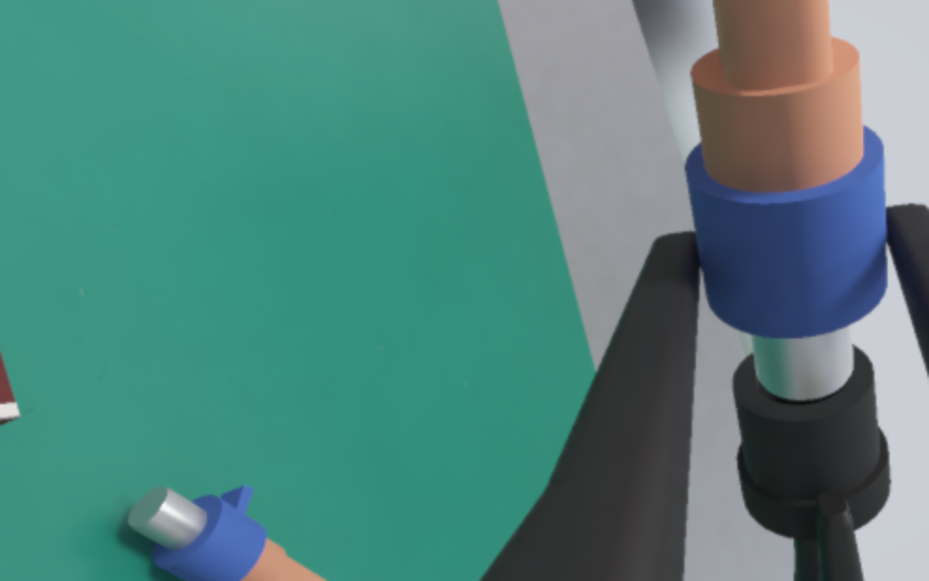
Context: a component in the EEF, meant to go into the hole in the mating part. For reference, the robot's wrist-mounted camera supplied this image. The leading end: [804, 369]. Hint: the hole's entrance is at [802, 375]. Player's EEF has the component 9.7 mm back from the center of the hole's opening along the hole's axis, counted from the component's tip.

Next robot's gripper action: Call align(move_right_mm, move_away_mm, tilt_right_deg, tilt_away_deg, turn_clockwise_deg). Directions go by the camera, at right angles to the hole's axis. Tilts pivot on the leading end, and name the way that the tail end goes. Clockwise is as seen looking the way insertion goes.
align(-0.5, 11.8, -1, 4, 0)
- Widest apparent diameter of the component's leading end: 92 px
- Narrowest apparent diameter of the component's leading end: 59 px
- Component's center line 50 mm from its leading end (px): [771, 34]
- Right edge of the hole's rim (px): [849, 369]
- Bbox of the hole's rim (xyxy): [755, 348, 849, 405]
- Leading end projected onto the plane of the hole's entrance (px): [810, 420]
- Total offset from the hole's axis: 12 mm
